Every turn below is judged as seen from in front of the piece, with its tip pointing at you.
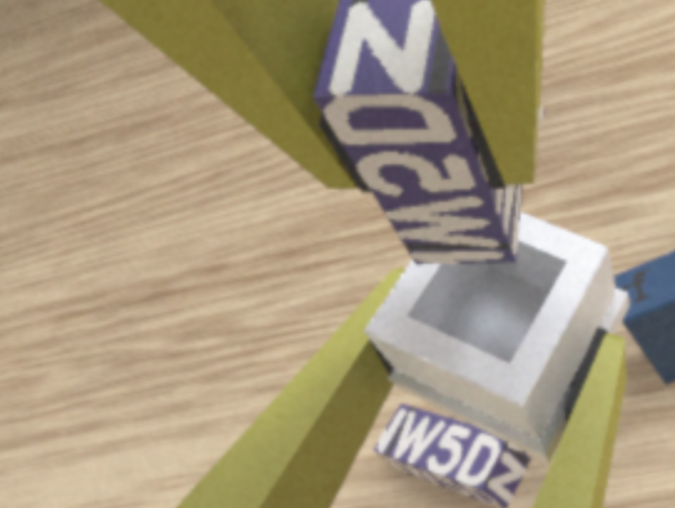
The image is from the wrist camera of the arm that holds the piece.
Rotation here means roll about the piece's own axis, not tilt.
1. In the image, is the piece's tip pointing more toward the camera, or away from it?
Away
